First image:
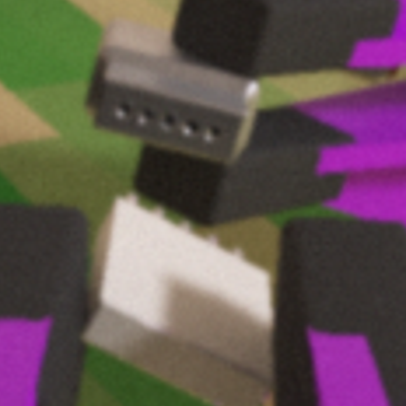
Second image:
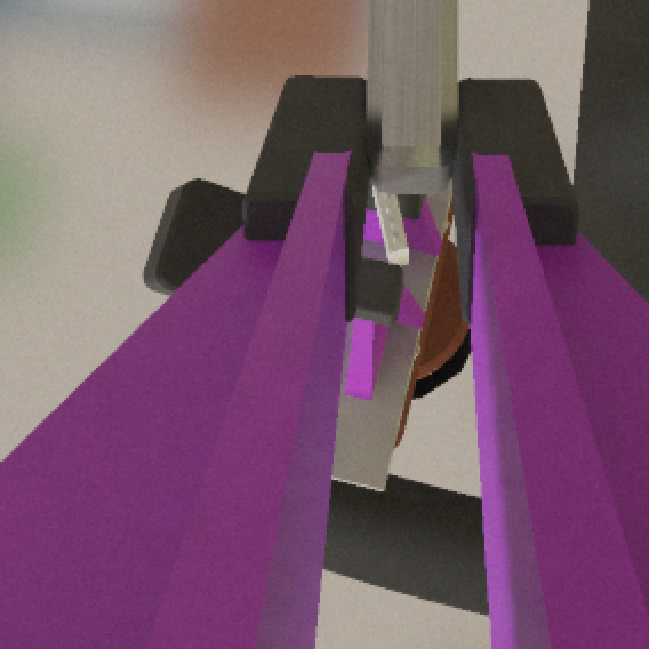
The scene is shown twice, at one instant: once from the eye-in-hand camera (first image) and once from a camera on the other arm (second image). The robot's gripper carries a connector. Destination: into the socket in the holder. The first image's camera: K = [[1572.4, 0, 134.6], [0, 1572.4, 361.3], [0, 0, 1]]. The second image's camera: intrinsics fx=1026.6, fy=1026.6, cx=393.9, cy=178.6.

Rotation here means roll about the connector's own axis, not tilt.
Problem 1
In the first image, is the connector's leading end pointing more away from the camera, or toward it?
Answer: Away
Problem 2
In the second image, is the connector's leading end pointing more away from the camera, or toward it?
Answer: Toward
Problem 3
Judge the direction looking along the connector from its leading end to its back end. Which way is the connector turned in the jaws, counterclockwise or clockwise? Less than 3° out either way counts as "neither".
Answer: Counterclockwise
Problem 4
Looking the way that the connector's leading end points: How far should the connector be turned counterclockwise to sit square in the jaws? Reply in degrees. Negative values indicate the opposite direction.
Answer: 25.9
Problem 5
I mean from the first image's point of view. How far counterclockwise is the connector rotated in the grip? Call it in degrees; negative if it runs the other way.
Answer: -25.9
